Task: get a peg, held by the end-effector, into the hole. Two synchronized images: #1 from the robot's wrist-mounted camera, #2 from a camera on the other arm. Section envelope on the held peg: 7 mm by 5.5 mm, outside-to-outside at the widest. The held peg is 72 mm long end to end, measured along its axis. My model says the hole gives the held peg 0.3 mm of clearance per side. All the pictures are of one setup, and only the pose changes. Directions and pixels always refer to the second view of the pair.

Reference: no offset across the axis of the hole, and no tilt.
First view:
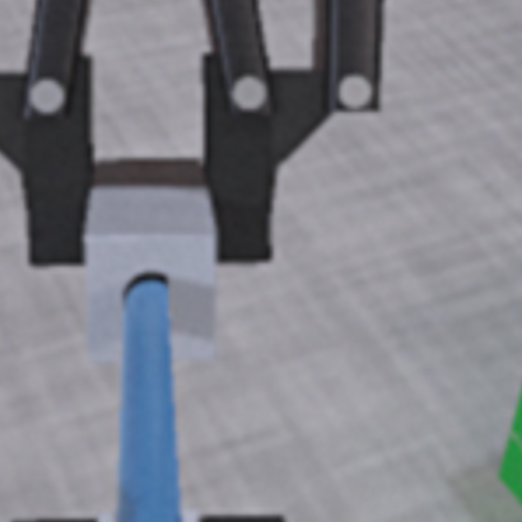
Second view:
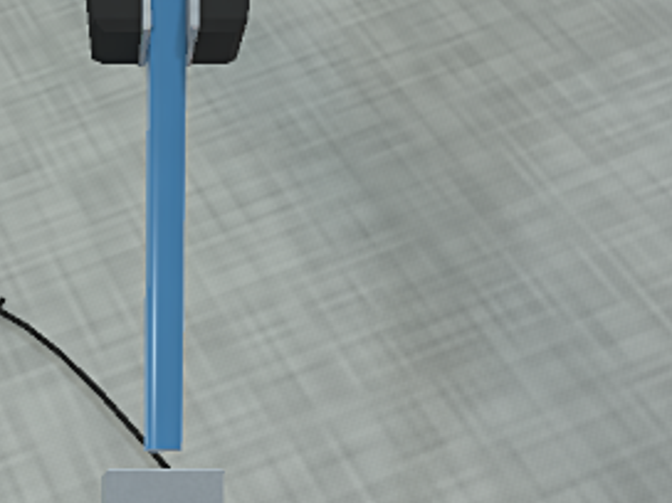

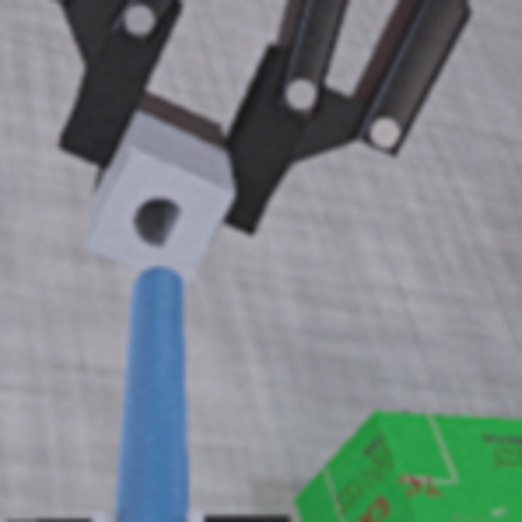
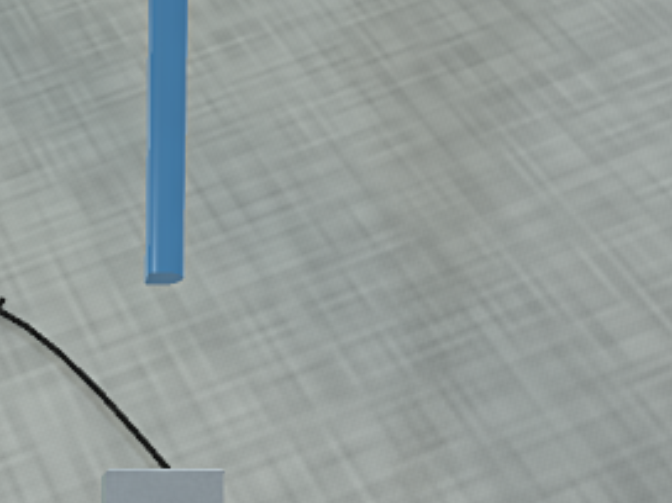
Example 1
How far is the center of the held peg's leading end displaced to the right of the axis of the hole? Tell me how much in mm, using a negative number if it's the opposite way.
-0.1
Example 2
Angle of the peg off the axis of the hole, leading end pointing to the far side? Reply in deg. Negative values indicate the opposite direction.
0
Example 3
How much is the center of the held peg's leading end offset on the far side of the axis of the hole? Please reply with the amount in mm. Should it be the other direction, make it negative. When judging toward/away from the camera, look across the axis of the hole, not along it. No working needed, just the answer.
0.0
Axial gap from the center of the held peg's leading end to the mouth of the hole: 28.6 mm

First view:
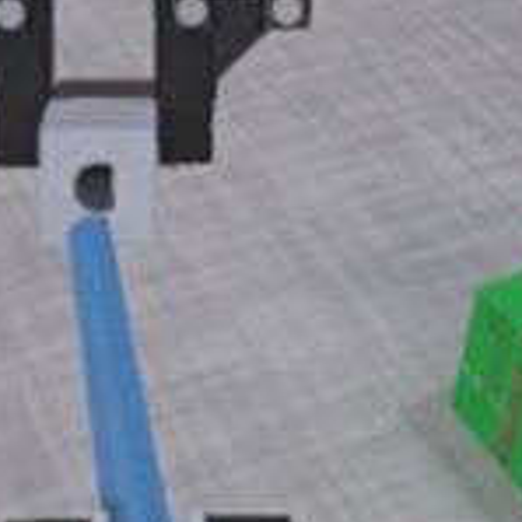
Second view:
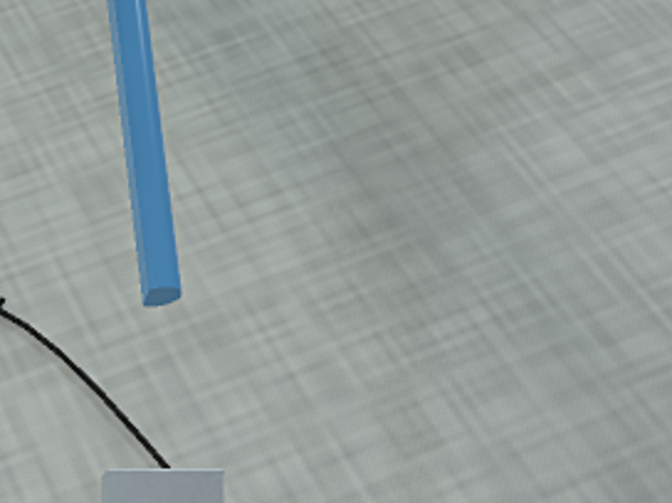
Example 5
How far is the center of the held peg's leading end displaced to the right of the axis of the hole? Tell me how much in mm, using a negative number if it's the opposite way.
-0.2
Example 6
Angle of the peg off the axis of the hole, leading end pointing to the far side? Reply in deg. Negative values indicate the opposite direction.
-8
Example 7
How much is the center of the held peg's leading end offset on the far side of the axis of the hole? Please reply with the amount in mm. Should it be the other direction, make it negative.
0.1
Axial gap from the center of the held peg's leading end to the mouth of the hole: 26.0 mm

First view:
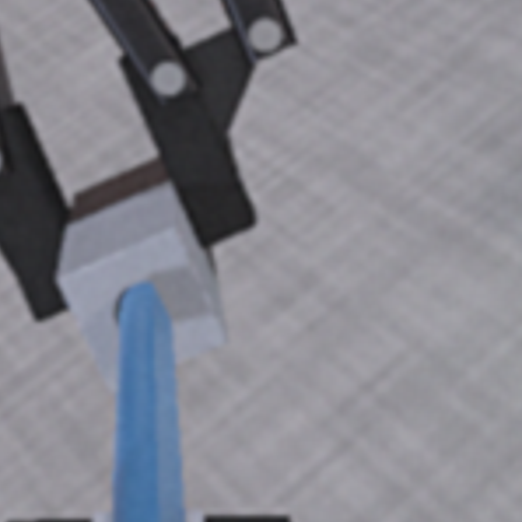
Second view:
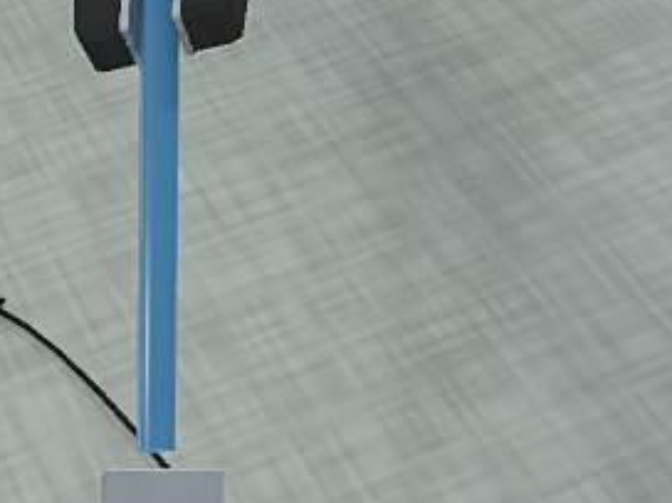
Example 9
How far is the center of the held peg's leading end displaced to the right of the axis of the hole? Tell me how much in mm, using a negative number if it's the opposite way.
-1.0
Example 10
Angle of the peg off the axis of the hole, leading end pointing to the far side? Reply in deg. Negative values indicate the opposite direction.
0
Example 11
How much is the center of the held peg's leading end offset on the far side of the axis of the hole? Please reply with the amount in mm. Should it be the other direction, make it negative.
-1.3
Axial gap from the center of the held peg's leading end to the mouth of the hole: 3.0 mm

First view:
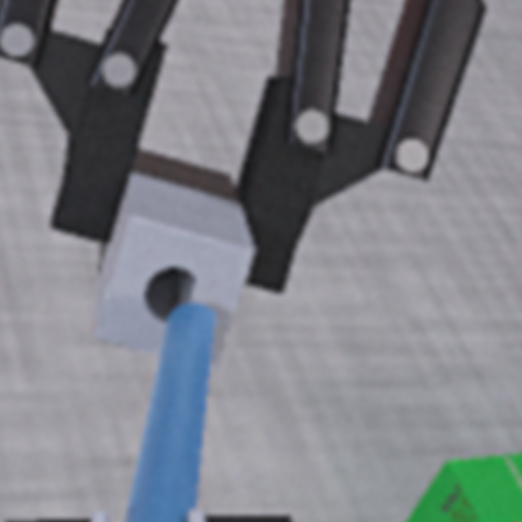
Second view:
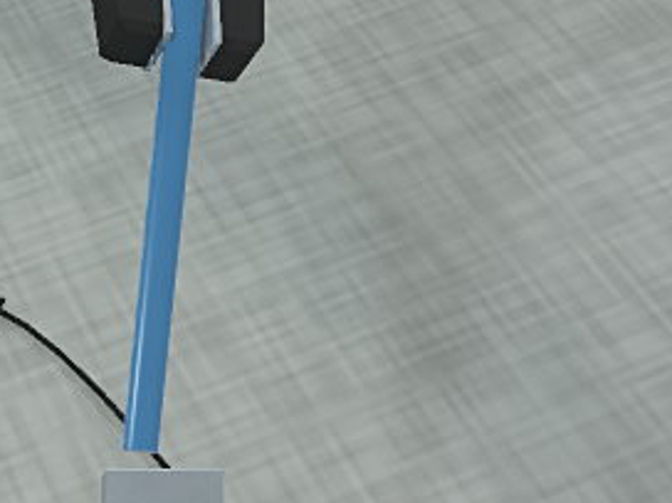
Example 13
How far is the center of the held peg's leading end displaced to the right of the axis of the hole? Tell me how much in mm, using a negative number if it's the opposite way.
-3.6
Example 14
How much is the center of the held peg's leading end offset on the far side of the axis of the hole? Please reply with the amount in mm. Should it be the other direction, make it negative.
2.2
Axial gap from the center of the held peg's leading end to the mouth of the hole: 3.3 mm

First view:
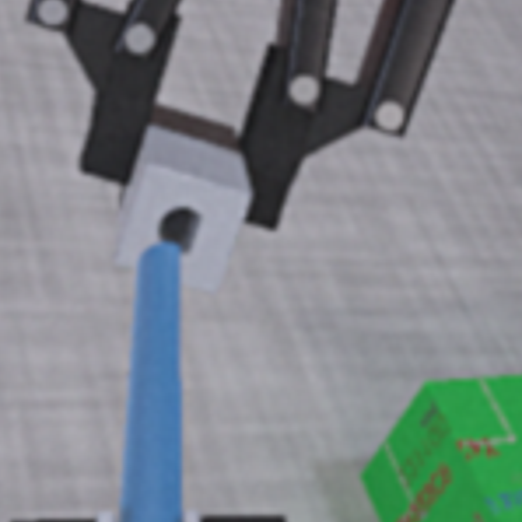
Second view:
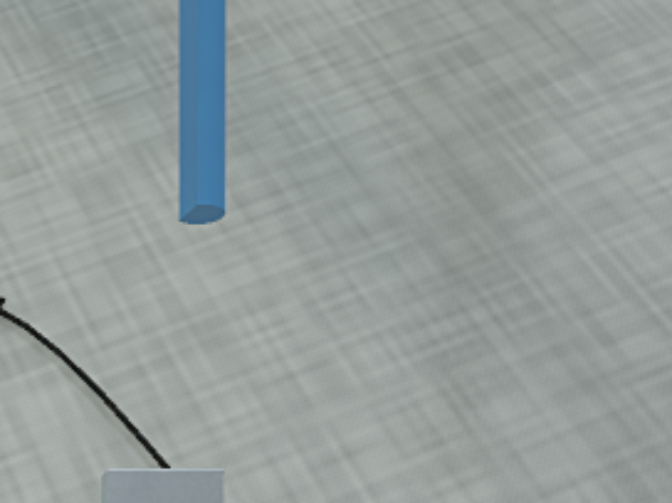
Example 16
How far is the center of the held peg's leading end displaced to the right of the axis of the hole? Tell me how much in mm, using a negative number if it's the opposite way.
5.7
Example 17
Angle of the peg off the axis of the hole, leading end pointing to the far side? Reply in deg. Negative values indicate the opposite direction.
-3
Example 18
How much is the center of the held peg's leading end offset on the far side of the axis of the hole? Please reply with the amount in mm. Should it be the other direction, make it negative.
-4.9
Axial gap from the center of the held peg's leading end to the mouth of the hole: 36.0 mm
